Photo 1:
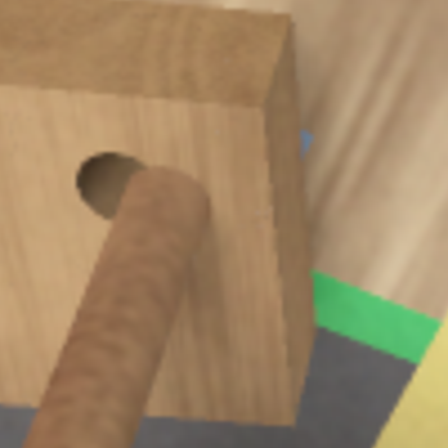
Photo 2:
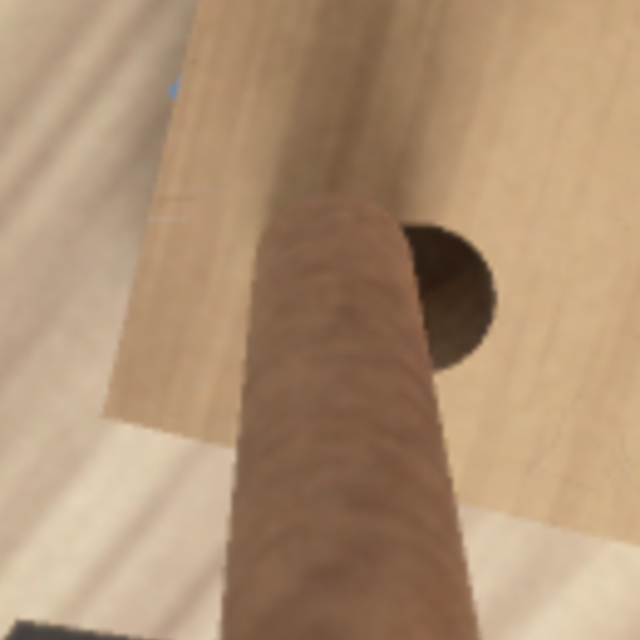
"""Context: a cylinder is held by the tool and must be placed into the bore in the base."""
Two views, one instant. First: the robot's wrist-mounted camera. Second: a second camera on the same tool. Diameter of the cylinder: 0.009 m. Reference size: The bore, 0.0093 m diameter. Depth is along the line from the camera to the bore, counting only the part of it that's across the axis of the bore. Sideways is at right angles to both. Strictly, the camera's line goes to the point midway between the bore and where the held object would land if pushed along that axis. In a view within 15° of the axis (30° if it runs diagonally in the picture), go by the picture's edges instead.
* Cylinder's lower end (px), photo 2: (333, 268)
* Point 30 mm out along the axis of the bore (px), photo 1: (48, 378)

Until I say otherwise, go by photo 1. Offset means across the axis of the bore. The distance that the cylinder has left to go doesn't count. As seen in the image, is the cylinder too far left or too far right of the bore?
Too far right

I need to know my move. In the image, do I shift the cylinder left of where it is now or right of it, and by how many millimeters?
Left of it, 4.9 mm

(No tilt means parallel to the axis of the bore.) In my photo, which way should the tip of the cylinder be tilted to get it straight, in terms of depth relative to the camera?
Away from the camera

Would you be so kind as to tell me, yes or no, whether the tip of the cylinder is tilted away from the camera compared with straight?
No
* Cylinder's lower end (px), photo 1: (169, 201)
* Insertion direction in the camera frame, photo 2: [0.02, -0.32, 0.95]
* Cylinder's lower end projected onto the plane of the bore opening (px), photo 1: (169, 199)
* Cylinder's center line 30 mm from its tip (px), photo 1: (97, 396)
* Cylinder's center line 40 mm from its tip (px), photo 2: (346, 585)
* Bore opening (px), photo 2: (415, 300)
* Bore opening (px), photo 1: (120, 189)
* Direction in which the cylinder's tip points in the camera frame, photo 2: [-0.01, -0.29, 0.96]
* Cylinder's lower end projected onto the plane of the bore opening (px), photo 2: (333, 267)

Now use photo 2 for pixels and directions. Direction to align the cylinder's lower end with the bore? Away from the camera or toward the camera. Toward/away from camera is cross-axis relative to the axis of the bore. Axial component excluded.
Away
